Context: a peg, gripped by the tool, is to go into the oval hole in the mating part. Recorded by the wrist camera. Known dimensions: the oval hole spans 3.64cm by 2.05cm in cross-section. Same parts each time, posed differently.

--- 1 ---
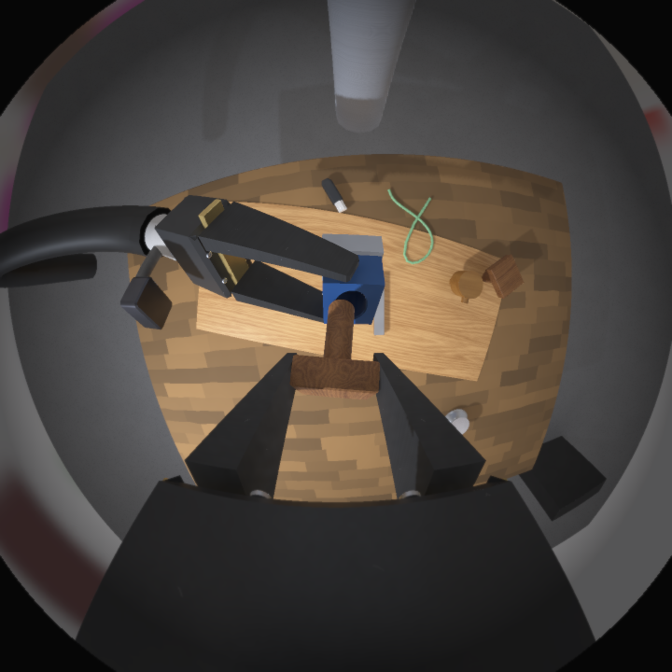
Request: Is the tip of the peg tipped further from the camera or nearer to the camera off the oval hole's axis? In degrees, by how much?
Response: 4.6° nearer

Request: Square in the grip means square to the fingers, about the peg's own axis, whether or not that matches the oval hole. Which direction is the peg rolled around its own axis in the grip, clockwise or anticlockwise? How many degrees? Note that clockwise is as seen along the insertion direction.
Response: 0.3° anticlockwise

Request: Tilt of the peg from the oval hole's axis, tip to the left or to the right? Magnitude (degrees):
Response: 4.9° right

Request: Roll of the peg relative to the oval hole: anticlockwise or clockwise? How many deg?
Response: 1.5° anticlockwise

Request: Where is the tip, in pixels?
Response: x=341, y=310

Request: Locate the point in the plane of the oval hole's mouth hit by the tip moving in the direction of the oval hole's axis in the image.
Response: x=341, y=308

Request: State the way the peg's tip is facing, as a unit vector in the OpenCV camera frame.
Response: [0.09, -0.94, 0.32]

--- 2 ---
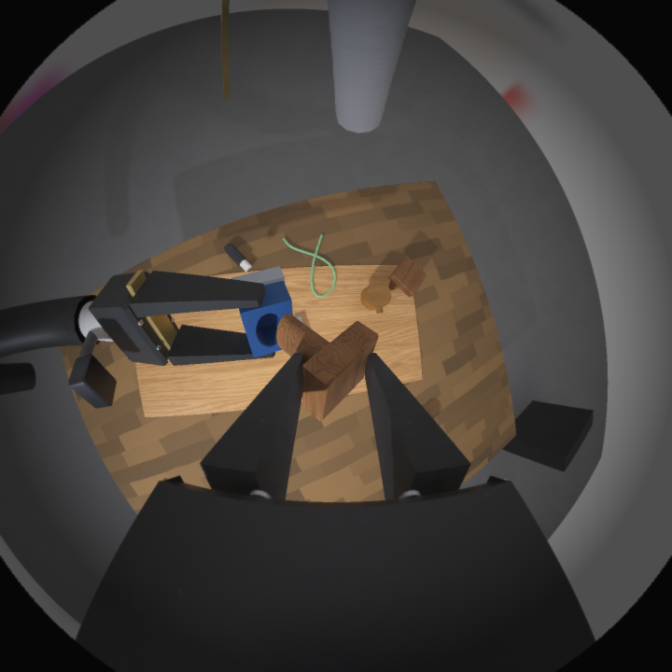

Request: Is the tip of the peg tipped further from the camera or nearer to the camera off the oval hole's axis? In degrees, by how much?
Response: 3.3° nearer

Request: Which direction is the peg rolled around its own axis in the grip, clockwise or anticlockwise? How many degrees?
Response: 9.8° clockwise

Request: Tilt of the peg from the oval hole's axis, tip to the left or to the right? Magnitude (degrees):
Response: 26.1° left

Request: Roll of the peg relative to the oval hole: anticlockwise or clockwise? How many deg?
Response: 3.7° clockwise

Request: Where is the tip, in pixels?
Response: x=286, y=332

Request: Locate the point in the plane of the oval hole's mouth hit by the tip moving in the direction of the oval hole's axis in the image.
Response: x=281, y=318

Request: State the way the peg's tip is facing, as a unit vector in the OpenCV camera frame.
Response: [-0.76, -0.54, 0.36]

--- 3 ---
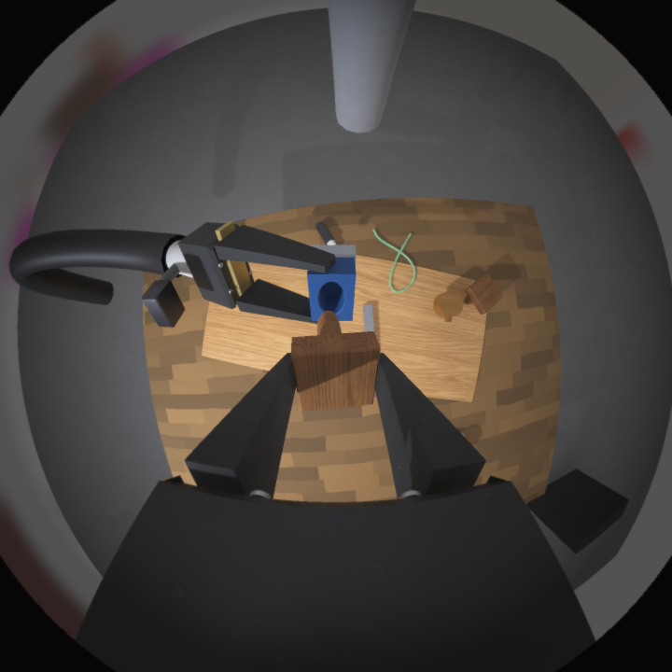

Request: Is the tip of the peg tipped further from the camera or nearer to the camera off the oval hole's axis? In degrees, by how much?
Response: 17.0° further

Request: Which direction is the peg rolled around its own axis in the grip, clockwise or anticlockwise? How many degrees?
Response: 0.9° anticlockwise

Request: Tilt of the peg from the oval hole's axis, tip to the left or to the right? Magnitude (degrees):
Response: 5.8° left

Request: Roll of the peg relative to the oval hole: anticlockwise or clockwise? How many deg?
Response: 0.0°

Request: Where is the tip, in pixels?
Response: x=328, y=330

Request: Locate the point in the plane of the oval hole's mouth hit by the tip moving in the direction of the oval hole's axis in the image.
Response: x=329, y=302

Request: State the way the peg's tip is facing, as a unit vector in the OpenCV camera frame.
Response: [-0.11, -0.57, 0.81]

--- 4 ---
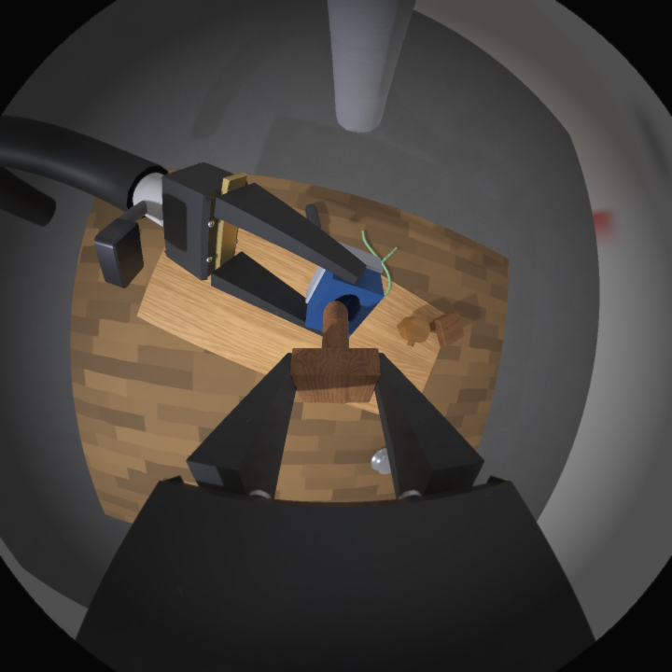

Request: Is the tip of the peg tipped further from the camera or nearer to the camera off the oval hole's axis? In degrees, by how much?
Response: 2.1° nearer

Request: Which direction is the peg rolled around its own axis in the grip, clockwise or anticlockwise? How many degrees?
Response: 0.0°

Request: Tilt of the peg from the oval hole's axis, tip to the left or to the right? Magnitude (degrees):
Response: 0.2° right

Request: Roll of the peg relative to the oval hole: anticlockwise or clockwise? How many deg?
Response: 23.6° anticlockwise

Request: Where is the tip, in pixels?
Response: x=335, y=316

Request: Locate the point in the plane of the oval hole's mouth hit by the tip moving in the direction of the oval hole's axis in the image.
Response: x=335, y=315

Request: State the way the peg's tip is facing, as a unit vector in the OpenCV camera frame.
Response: [0.00, -0.85, 0.53]

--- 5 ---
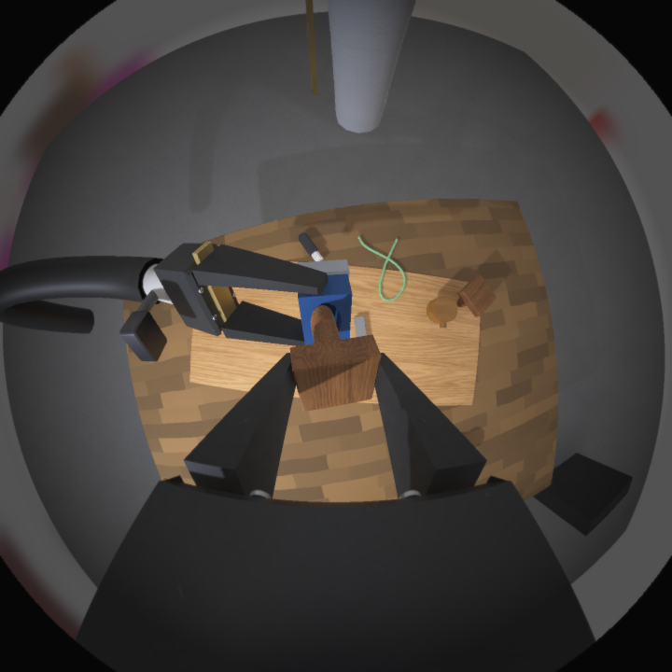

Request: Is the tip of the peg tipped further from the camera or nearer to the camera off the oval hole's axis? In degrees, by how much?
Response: 3.4° further

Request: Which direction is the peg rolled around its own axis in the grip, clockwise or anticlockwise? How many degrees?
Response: 0.7° anticlockwise

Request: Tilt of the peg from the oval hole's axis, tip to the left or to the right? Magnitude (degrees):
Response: 5.9° left

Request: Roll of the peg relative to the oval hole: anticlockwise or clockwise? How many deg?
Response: 0.3° clockwise

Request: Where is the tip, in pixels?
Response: x=322, y=323

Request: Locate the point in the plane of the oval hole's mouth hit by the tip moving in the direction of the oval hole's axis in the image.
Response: x=322, y=319

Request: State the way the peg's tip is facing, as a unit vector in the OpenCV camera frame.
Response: [-0.20, -0.72, 0.67]

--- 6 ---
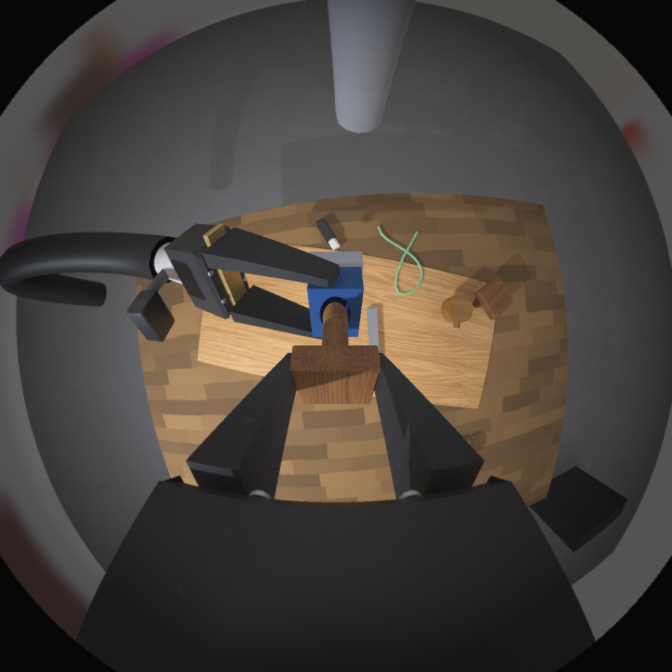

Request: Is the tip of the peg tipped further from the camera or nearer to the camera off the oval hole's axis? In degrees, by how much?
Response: 0.0°

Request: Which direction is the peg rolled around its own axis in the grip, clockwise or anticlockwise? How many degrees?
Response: 0.0°

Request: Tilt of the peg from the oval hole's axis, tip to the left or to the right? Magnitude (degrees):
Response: 0.0°

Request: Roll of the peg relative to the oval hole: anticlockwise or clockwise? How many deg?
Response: 0.0°

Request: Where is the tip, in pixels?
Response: x=335, y=318

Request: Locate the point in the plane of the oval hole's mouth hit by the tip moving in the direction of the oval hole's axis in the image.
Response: x=335, y=315

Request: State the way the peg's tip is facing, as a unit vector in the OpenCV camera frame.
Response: [0.00, -0.81, 0.59]

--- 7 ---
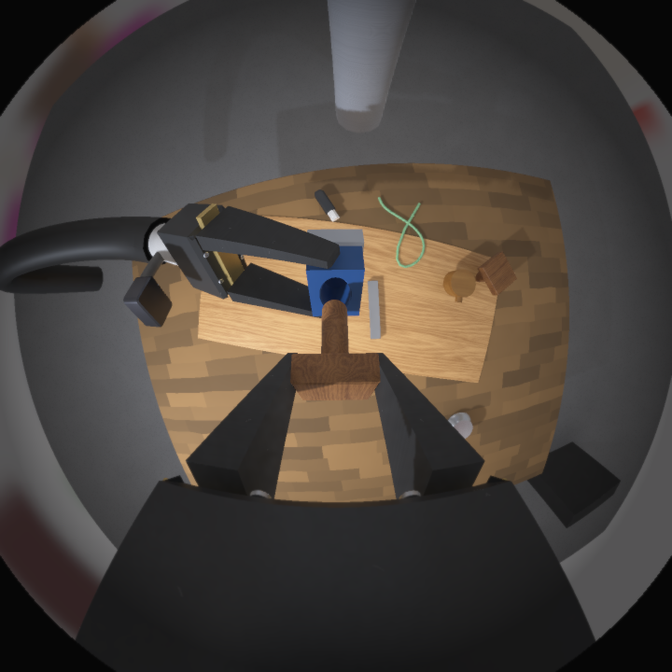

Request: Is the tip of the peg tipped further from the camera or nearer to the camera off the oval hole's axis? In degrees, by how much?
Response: 3.1° nearer

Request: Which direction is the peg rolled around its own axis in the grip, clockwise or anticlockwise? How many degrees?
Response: 0.1° clockwise

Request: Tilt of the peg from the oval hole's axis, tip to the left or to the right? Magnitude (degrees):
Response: 0.1° left

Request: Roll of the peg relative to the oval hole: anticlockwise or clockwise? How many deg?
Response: 0.6° clockwise

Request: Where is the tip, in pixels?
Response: x=334, y=313

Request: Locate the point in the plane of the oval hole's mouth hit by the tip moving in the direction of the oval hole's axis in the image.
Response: x=334, y=299

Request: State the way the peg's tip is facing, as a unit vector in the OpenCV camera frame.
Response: [-0.01, -0.91, 0.42]

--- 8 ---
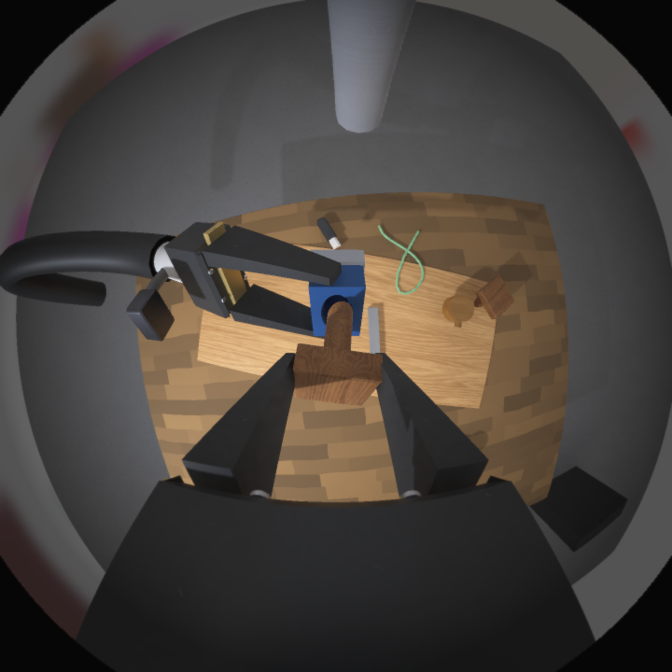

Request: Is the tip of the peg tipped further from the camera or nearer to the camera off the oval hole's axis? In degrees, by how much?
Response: 4.1° nearer

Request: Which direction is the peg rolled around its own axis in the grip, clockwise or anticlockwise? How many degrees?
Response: 7.5° clockwise

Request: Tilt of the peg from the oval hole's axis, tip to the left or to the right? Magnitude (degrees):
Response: 5.0° right

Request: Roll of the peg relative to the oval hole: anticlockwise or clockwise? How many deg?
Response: 7.7° clockwise

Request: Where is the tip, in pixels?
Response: x=340, y=316

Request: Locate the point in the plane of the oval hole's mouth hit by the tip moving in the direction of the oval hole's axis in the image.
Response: x=339, y=313

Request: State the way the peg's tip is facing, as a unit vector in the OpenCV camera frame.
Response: [0.09, -0.85, 0.52]
